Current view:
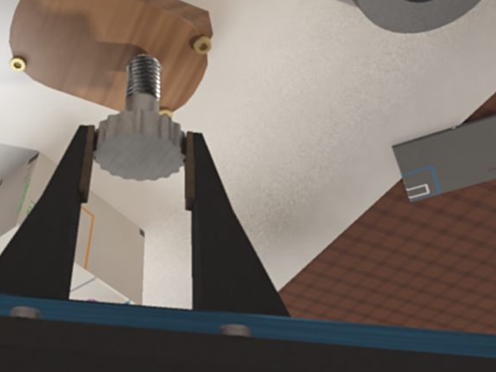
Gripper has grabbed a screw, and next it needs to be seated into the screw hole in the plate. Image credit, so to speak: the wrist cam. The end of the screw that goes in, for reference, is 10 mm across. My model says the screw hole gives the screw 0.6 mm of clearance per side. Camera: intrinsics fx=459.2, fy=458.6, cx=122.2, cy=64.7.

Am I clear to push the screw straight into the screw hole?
No. Swing the screw's back end 16.2 degrees closer to the camera, pivoting on its tip. Move the screw 3 mm farther from the camera. Then slide it straight in.
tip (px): (144, 65)
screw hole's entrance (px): (143, 69)
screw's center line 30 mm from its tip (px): (139, 150)
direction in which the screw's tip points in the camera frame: [0.07, -0.74, 0.66]
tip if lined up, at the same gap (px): (143, 74)
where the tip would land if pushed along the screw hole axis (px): (144, 61)
